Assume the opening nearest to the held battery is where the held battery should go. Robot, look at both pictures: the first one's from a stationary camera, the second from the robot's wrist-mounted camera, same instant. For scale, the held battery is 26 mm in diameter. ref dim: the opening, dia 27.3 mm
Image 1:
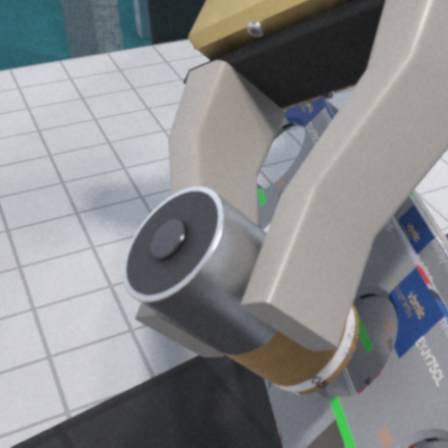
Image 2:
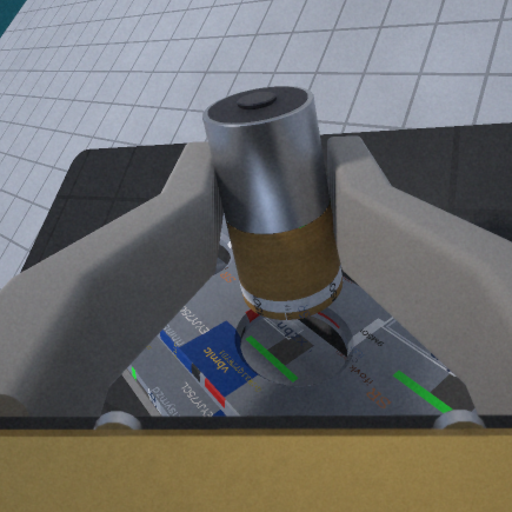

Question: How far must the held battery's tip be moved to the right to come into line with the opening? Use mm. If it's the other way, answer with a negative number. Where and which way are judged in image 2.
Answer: 0.6
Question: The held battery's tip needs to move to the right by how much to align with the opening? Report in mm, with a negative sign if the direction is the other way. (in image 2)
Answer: 0.6
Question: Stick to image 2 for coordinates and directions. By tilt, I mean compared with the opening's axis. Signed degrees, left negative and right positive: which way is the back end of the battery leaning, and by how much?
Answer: -9.8°
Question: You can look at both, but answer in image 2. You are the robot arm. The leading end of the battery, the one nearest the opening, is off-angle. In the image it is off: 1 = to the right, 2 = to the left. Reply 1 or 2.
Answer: 1
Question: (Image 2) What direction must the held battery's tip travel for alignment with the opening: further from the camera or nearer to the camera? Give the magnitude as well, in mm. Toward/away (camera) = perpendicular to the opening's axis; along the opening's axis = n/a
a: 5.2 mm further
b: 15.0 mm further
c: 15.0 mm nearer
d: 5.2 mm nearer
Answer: d
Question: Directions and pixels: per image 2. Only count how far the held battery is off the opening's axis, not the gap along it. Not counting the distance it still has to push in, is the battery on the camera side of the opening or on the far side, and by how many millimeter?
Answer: On the far side, 5.2 mm.
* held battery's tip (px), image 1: (314, 342)
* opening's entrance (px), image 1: (352, 341)
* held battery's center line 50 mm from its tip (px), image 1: (171, 240)
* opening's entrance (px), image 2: (293, 337)
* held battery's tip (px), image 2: (292, 284)
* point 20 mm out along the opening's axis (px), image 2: (294, 270)
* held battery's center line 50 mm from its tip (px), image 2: (257, 103)
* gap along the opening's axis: 11.8 mm
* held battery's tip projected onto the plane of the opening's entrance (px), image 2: (291, 322)
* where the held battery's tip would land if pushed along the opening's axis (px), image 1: (347, 361)
